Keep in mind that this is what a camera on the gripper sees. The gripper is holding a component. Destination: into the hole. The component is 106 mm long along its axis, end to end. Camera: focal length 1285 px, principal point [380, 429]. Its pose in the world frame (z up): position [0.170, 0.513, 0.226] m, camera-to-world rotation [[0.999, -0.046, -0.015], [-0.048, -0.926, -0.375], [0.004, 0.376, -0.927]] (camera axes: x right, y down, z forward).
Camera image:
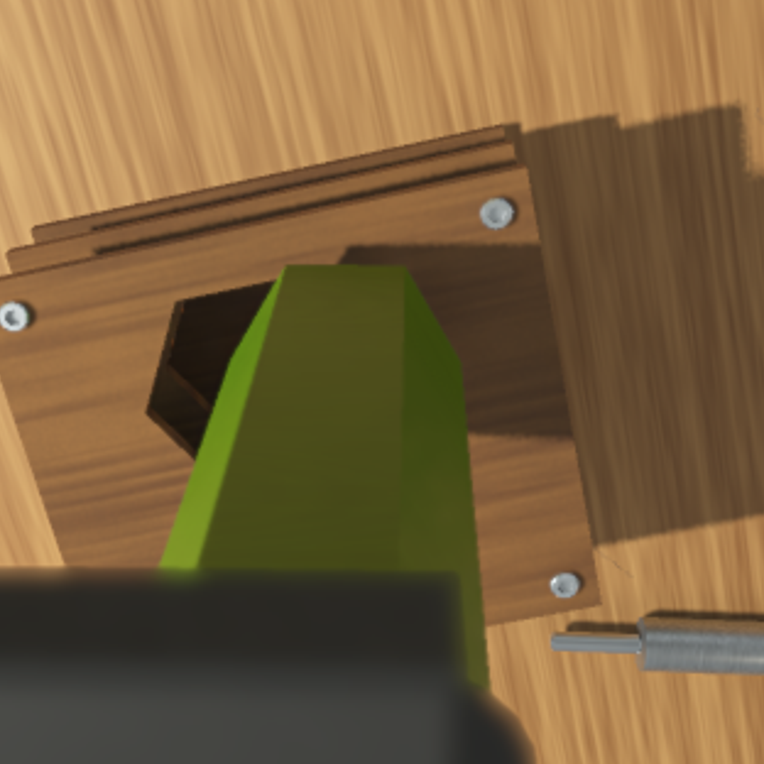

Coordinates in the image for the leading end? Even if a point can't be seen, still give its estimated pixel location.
[346, 358]

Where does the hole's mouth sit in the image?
[263, 389]

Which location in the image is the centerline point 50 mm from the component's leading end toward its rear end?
[325, 524]

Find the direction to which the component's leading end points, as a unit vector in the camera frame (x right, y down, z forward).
[0.02, -0.42, 0.91]

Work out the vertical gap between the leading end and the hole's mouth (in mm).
7.4 mm

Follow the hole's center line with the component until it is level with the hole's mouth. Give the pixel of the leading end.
[347, 342]

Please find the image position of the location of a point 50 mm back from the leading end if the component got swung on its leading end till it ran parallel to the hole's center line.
[336, 505]

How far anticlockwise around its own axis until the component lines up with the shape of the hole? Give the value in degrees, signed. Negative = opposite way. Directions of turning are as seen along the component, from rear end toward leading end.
13

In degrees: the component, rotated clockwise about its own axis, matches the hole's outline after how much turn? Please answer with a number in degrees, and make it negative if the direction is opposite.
-13

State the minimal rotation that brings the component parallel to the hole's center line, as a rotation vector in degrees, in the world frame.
[-3, 2, 0]

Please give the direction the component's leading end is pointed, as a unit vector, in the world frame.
[0.03, 0.05, -1.00]

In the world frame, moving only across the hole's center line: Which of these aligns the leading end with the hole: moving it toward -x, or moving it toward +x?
-x

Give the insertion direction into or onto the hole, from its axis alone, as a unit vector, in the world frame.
[0.00, 0.00, -1.00]

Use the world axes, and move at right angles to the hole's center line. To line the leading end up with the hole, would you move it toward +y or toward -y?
-y

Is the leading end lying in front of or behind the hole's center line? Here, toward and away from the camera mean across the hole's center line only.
In front

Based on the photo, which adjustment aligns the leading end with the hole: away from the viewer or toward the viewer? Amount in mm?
Away, 9.6 mm

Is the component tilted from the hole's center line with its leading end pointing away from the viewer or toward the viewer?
Toward

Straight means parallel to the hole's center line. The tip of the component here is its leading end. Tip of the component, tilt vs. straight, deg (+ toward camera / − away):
3°
